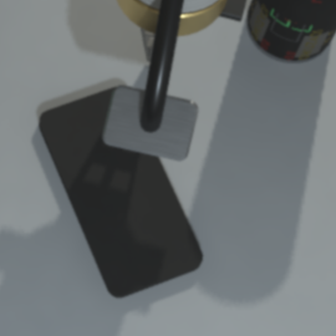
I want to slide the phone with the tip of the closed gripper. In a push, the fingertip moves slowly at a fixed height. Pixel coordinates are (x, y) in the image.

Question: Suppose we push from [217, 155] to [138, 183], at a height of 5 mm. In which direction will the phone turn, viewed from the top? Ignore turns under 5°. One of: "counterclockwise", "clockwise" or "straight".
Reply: straight
